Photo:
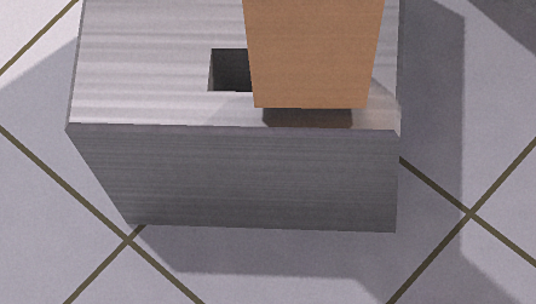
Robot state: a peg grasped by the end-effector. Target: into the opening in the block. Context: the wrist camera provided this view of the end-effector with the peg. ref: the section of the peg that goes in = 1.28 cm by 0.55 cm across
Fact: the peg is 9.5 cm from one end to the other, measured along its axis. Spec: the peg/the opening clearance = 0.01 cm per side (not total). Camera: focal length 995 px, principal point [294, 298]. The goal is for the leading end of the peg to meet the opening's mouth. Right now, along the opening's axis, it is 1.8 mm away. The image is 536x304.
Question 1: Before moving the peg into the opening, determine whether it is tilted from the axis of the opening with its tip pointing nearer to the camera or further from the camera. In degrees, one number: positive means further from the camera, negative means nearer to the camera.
7
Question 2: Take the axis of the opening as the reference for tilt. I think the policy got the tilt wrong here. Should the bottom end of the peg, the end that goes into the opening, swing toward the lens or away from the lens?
toward
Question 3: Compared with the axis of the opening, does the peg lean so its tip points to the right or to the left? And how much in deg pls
left, 3°
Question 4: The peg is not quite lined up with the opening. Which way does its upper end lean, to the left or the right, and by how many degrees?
To the right, 3°
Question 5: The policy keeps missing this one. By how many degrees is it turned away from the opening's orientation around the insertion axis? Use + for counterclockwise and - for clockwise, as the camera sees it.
3°
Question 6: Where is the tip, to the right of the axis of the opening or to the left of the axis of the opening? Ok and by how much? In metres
right, 0.0051 m
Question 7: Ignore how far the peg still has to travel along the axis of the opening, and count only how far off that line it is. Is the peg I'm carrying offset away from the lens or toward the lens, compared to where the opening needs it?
It's offset toward the lens.
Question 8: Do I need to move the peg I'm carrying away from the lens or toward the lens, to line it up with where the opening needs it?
I need to move it away from the lens.
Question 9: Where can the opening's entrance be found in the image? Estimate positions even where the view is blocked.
[263, 70]
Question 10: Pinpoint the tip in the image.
[310, 86]
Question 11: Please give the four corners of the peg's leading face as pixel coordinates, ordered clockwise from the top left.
[255, 64], [365, 64], [365, 109], [254, 109]
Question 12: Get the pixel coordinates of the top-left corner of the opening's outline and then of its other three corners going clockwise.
[211, 48], [319, 49], [316, 93], [207, 91]
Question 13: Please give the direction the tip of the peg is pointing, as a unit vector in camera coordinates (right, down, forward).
[0.00, 0.18, 0.98]
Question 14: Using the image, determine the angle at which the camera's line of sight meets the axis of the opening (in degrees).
30°
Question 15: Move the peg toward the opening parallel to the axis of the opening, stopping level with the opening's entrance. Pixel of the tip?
[311, 94]
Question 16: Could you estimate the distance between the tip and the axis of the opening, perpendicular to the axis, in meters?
0.0066 m
